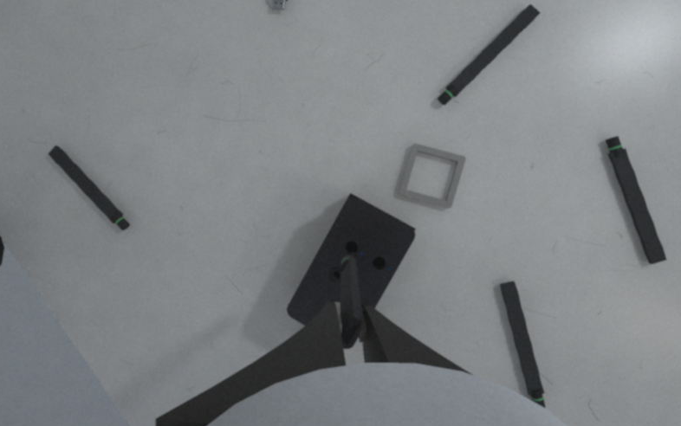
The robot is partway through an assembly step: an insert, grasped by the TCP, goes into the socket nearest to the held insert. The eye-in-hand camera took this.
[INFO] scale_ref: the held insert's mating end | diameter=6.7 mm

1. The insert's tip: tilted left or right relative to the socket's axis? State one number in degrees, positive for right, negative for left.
-3
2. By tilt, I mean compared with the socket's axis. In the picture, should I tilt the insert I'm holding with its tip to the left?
No
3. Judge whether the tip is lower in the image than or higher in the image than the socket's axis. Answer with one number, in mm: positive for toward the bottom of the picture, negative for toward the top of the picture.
2.0
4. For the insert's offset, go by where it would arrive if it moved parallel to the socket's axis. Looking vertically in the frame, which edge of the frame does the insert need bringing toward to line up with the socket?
The top edge
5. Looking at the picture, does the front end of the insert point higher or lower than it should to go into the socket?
higher
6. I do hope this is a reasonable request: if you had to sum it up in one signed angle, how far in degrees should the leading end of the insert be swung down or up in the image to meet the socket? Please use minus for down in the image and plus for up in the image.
-6°
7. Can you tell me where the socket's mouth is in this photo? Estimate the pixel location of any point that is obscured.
(351, 247)
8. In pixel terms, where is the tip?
(348, 261)
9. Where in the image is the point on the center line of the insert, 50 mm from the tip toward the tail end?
(349, 296)
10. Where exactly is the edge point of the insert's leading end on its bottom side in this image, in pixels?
(348, 268)
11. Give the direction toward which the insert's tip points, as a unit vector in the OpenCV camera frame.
[0.08, -0.10, 0.99]
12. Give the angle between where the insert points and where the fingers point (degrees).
6°
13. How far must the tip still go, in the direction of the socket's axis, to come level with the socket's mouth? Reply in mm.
Unclear when looking along the axis: about 36 to 61 mm. A look from the side would help.
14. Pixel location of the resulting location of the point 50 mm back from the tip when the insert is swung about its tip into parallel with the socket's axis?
(343, 283)
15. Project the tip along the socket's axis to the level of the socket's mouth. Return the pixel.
(350, 251)
